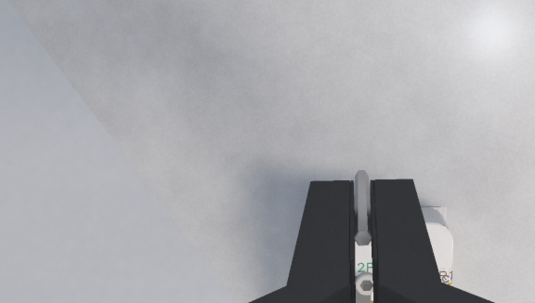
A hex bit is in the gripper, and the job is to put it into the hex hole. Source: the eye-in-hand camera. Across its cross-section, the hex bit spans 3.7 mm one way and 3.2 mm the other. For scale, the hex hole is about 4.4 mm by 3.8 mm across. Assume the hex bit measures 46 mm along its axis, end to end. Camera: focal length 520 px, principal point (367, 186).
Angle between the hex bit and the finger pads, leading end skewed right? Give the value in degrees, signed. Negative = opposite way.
0
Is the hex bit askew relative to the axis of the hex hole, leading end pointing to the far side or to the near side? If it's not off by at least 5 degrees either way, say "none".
none
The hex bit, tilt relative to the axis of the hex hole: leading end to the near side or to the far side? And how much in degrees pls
0 degrees
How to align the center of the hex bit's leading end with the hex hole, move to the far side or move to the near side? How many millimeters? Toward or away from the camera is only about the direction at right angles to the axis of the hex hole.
Far side, 41.1 mm
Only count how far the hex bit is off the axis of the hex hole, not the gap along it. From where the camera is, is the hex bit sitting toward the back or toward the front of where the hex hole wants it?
front
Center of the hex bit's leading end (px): (361, 175)
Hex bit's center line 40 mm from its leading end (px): (362, 227)
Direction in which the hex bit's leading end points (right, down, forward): [-0.02, -0.28, 0.96]
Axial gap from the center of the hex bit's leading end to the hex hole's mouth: 14.6 mm
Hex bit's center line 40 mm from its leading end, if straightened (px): (362, 227)
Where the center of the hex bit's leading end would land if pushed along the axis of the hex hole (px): (361, 162)
